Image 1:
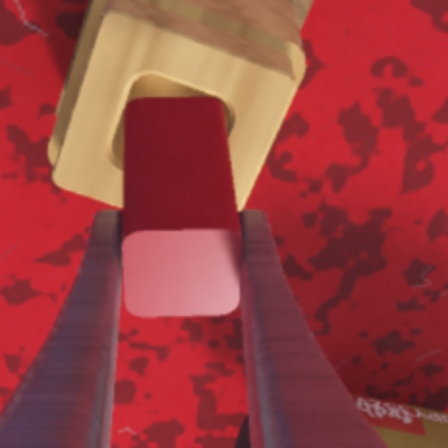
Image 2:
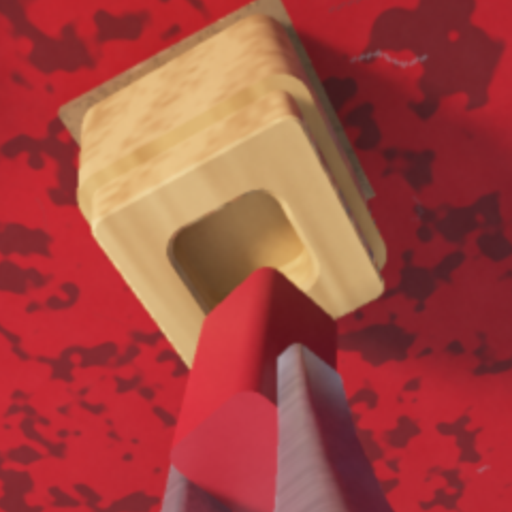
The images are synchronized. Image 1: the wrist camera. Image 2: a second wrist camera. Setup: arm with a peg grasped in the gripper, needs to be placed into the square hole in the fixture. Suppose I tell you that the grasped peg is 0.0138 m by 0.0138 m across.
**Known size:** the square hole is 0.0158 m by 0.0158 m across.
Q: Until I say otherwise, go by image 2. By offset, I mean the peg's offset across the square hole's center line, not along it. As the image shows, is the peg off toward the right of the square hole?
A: Yes
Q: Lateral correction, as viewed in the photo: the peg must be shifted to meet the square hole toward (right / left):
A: Left
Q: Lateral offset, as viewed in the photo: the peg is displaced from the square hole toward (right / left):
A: Right
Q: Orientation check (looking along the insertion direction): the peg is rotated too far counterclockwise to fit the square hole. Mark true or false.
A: True
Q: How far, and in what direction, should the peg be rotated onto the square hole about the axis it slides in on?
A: 20 degrees clockwise
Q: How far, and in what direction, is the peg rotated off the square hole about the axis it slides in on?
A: 20 degrees counterclockwise
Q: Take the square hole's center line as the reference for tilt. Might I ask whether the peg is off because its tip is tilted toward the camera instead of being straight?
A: No
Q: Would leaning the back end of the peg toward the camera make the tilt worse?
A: Yes
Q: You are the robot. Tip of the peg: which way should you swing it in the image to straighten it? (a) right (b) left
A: b
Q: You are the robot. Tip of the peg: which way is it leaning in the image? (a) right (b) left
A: a
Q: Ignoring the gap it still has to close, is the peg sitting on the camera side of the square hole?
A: No
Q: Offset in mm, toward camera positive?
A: -4 mm
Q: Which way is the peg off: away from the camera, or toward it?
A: away
